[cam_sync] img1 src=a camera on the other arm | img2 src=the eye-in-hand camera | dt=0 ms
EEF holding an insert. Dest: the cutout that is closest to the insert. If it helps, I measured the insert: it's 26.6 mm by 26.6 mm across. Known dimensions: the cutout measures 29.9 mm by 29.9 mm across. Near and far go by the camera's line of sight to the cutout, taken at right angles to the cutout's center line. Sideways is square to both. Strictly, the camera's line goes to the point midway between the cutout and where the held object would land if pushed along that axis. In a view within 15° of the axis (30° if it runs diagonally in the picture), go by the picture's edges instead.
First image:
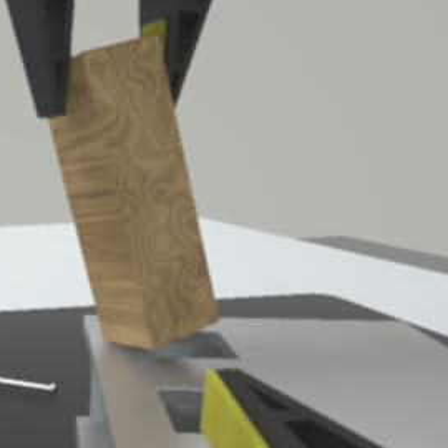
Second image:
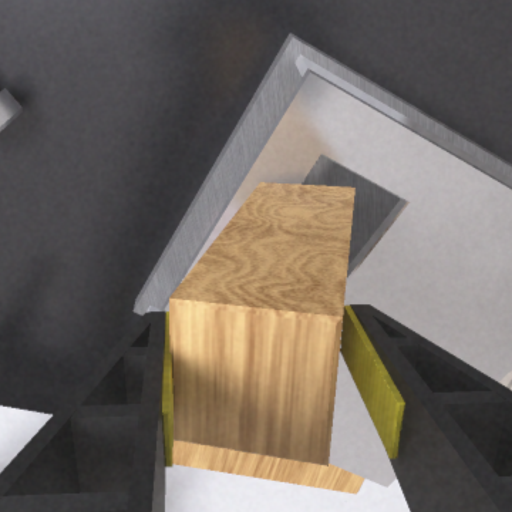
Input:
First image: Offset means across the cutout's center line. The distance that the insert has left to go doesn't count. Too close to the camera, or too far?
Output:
Too close.

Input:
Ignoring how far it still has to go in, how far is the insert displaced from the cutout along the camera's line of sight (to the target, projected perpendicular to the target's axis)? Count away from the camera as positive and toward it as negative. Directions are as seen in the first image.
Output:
-6.5 mm

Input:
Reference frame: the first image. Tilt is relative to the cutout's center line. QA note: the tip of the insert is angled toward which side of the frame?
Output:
Right

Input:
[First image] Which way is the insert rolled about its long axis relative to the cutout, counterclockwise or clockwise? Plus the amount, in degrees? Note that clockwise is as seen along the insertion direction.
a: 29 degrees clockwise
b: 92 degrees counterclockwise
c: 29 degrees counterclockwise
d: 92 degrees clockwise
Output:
c
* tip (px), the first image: [160, 332]
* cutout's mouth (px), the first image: [183, 343]
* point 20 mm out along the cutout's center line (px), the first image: [187, 284]
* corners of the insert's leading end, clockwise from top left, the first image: [107, 341], [166, 316], [216, 322], [153, 350]
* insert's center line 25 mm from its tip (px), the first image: [142, 258]
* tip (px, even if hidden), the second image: [304, 229]
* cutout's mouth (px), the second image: [335, 220]
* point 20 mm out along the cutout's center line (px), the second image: [347, 253]
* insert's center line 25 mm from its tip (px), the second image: [294, 256]
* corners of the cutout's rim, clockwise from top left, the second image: [322, 155], [407, 202], [347, 278], [266, 237]
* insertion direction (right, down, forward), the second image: [0.03, -0.51, 0.86]
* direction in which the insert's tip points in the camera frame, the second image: [0.26, -0.34, 0.90]
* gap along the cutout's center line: 0.50 cm
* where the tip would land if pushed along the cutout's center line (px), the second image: [302, 221]
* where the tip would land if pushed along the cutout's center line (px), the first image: [159, 347]

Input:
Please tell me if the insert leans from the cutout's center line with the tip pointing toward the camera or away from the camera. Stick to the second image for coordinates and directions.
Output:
away
